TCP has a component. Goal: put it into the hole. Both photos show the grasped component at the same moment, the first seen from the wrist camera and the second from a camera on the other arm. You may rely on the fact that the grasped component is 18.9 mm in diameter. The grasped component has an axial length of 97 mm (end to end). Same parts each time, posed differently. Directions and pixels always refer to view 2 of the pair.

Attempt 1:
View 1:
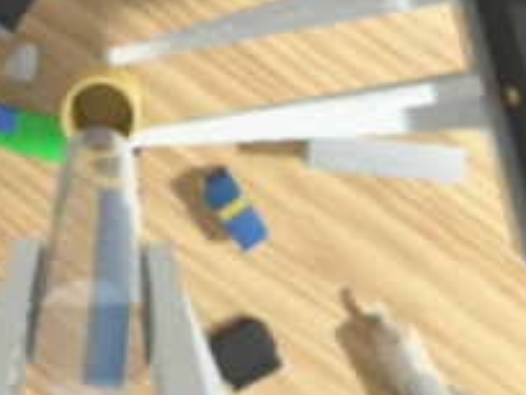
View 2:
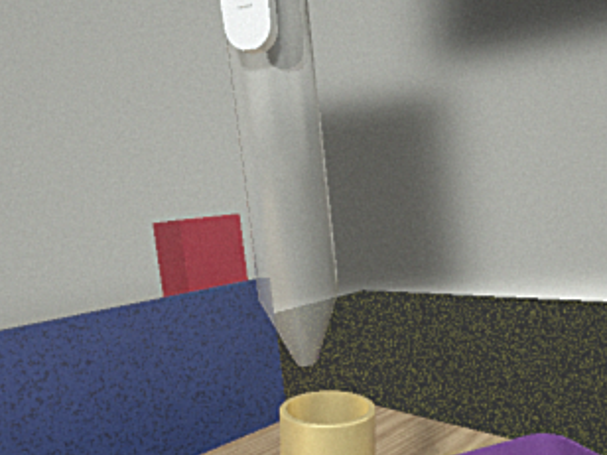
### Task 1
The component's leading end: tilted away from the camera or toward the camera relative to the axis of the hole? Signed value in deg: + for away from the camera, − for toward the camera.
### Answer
1

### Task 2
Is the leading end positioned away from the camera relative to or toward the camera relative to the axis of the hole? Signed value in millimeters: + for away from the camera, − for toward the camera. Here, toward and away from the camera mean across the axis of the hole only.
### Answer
1

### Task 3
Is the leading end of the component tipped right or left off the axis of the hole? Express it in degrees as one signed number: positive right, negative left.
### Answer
5

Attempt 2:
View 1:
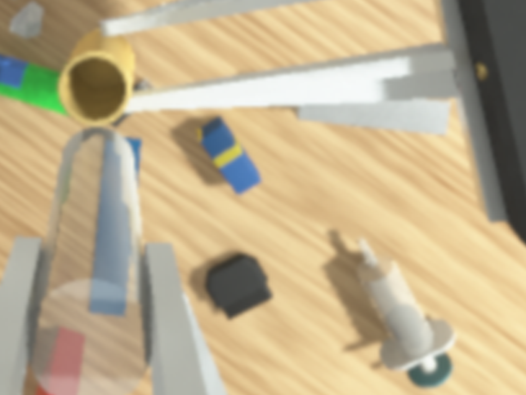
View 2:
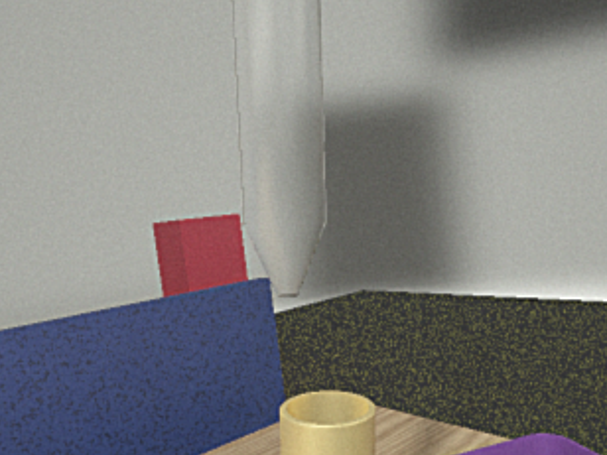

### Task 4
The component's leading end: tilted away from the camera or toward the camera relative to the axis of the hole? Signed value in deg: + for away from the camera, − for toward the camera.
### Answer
3

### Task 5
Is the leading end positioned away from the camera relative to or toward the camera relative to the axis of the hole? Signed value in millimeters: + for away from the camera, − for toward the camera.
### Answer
-1

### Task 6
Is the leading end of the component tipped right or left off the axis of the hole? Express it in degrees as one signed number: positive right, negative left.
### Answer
1
